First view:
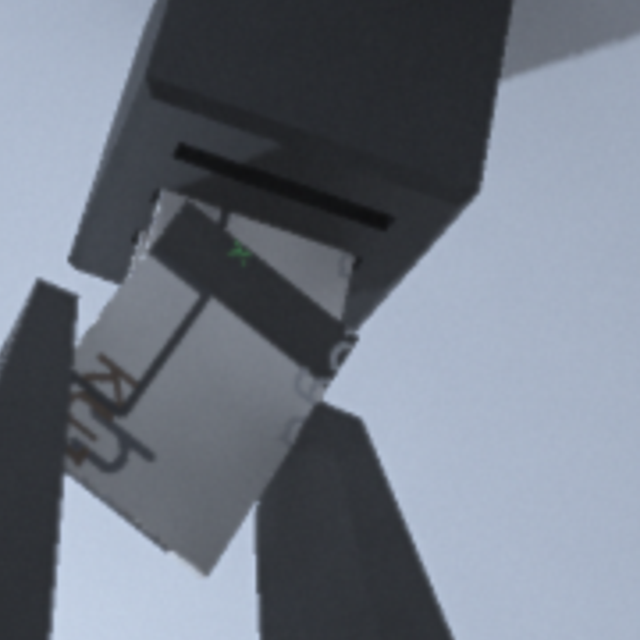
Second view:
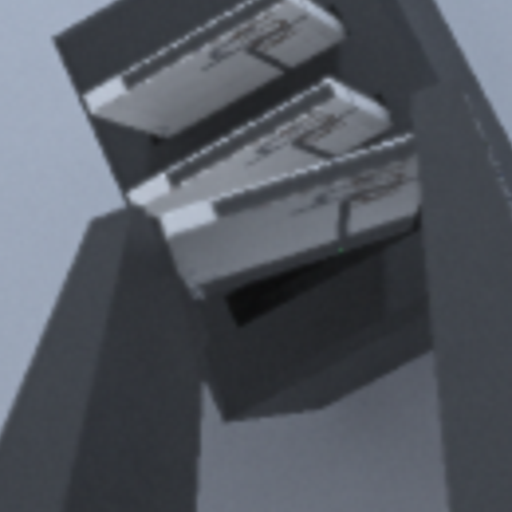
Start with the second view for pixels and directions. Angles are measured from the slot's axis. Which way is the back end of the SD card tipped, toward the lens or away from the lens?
Toward the lens
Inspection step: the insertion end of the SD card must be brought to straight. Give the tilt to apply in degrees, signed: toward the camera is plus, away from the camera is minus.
14.7°
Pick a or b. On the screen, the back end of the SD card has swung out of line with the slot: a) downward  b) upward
b
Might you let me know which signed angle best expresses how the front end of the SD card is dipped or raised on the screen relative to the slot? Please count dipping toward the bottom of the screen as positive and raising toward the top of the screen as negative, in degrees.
+10.9°
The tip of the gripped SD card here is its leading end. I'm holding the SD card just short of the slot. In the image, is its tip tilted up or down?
Down
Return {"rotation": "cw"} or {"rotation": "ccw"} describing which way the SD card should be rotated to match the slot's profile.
{"rotation": "ccw"}
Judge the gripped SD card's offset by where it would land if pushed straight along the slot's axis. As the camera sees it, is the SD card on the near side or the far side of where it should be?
the far side
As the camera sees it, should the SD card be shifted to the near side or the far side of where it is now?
the near side
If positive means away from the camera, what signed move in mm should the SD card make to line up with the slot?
-1 mm
